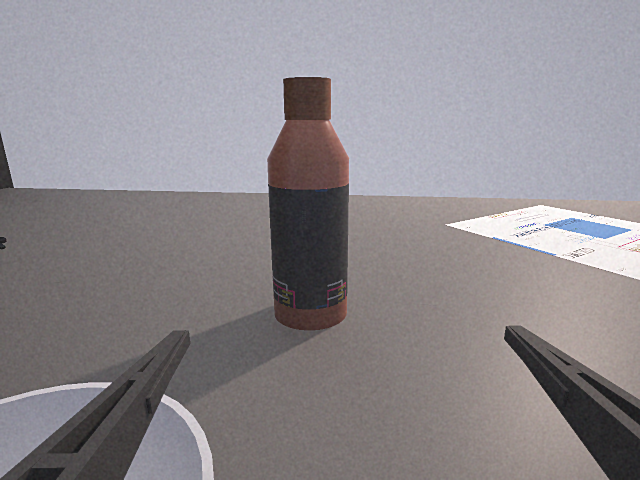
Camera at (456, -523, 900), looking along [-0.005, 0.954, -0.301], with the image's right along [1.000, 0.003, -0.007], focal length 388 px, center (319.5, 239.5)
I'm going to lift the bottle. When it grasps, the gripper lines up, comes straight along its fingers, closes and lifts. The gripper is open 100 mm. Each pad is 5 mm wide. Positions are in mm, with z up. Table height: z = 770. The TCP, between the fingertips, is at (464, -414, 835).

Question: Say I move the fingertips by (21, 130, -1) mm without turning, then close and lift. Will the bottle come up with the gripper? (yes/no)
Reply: no
